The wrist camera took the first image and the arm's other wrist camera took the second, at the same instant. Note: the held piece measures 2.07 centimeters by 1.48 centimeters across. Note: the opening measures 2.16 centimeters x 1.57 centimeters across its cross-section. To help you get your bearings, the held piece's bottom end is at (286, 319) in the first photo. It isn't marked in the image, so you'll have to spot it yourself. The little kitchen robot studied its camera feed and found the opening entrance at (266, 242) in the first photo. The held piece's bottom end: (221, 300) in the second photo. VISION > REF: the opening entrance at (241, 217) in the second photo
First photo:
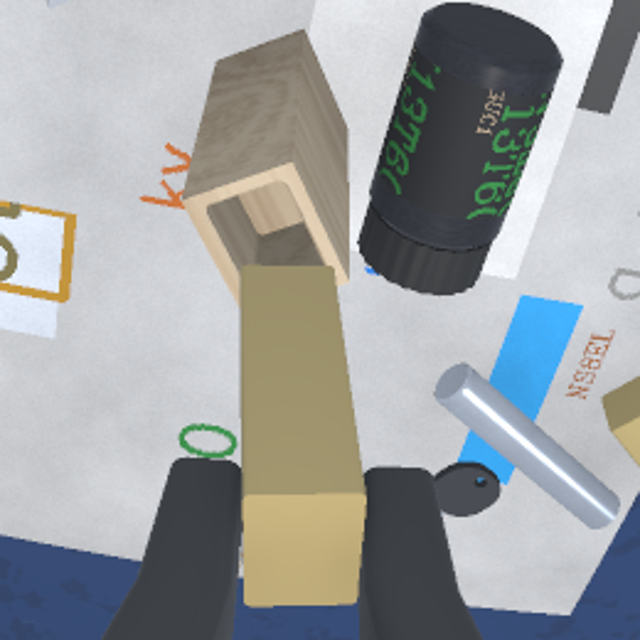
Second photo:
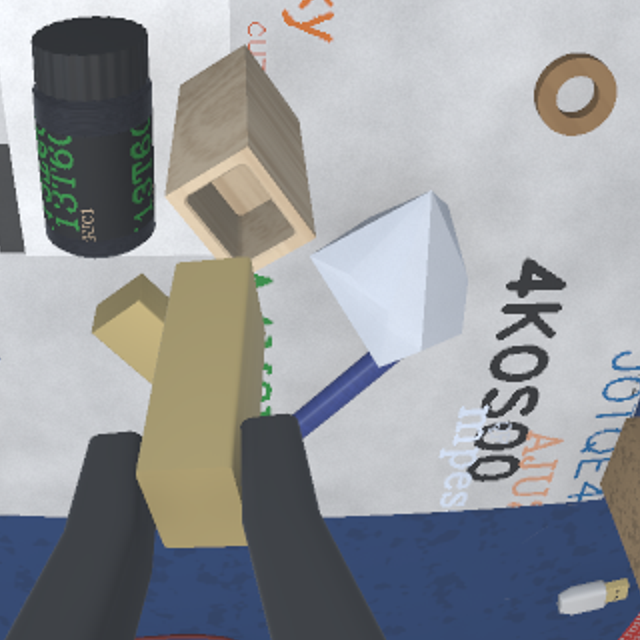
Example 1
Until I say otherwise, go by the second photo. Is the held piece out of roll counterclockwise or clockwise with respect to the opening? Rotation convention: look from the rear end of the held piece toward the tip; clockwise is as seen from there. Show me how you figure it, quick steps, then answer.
Across its tip, its midline runs from (185, 303) to (258, 297)
Matched to the opening, that would run from (191, 315) to (252, 285)
So it's rolled about 25° clockwise
Final answer: Clockwise
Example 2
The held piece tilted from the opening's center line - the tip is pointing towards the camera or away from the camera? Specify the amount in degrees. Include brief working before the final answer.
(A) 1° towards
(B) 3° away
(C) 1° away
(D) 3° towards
If it were straight, the held piece would be seen about 37° from end-on
It's seen about 40° from end-on
Its rear end leans 40 - 37 = 3° away from the camera, so its tip points towards the camera
Final answer: D
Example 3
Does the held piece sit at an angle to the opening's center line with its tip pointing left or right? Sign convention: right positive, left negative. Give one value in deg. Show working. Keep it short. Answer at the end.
Tip at (221, 300)
50 mm back along its center line: (196, 504)
If it were straight, that would be at (218, 493)
The difference has a component of 22.4 px left
At about 6.41 px/mm, that's 22.4 / 6.41 = 3.5 mm
Its rear end leans asin(3.5 / 50) = 4° that way, so its tip points right
Final answer: 4
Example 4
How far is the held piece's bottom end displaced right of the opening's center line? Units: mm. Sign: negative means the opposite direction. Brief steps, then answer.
Tip at (221, 300), opening at (241, 217)
Gap along the axis ≈ 26.1 mm
Pushed straight in, it lands at (222, 230)
Its miss has a component of 18.6 px left
Scale that way ≈ 4.52 px/mm
Offset = 18.6 / 4.52 = 4.1 mm
Final answer: -4.1
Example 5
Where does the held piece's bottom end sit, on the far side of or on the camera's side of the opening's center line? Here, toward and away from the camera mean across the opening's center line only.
Far side
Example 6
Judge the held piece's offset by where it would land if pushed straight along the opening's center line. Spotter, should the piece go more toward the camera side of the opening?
Yes
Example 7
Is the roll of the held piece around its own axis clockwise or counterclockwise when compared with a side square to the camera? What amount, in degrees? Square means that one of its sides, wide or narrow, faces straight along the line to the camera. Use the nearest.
16° counterclockwise
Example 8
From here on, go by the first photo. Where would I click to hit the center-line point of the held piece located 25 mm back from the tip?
(292, 419)
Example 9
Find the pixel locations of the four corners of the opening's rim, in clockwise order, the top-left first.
(203, 208), (283, 181), (328, 274), (251, 299)
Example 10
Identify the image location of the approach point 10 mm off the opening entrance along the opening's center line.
(263, 273)
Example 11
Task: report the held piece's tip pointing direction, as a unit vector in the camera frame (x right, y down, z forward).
[-0.10, -0.49, 0.86]
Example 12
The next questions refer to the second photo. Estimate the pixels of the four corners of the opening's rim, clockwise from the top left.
(184, 199), (243, 164), (297, 234), (239, 267)
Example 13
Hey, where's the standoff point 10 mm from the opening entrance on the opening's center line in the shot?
(241, 242)
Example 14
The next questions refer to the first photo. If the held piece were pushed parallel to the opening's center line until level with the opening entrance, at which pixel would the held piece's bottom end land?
(292, 232)
